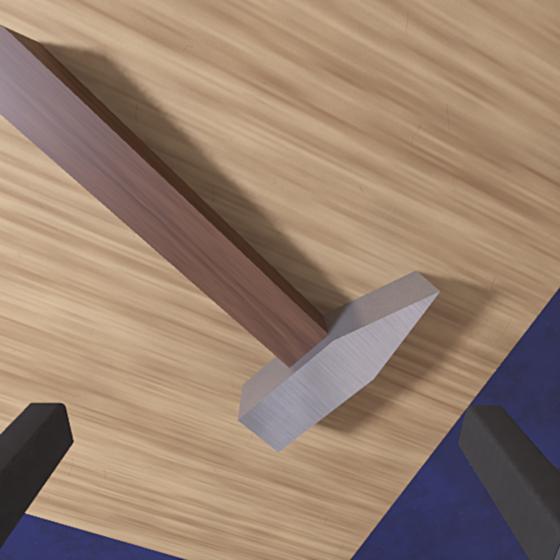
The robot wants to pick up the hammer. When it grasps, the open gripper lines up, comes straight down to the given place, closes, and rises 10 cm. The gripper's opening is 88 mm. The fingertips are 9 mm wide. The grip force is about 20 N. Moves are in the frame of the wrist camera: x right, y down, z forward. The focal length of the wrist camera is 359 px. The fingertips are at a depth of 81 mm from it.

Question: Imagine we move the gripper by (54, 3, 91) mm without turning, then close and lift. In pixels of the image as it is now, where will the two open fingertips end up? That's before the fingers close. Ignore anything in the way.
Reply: (295, 354) and (478, 355)

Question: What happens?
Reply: A finger hits the hammer on the way in.

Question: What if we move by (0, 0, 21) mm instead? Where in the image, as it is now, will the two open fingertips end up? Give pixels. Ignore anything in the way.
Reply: (115, 392) and (423, 394)

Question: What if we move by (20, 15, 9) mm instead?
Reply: (173, 469) and (522, 470)

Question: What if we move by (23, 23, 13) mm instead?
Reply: (188, 489) and (522, 490)

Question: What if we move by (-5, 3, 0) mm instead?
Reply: (47, 436) and (438, 438)

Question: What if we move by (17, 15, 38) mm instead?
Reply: (189, 422) and (453, 424)
